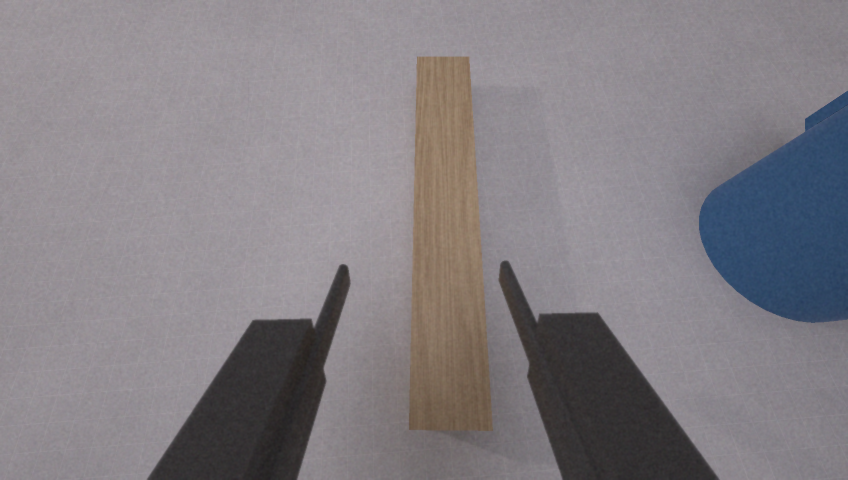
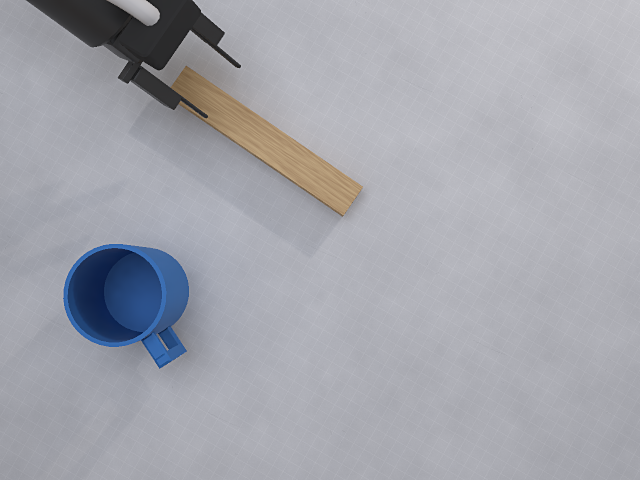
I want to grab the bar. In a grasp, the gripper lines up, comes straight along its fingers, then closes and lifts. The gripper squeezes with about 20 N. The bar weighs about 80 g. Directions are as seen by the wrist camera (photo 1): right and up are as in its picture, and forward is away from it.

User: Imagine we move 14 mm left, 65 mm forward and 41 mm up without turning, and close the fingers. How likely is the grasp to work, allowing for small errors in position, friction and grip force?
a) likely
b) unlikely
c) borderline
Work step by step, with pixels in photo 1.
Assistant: Open fingertips: (352, 184) and (444, 182)
Their height above the table: 14 mm
Way in: a finger hits the bar at (449, 200).
Answer: b

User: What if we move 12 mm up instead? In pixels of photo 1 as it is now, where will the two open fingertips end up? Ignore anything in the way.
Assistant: (350, 239) and (498, 235)

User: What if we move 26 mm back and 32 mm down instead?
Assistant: (325, 413) and (523, 409)

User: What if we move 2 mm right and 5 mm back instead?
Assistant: (351, 275) and (507, 271)
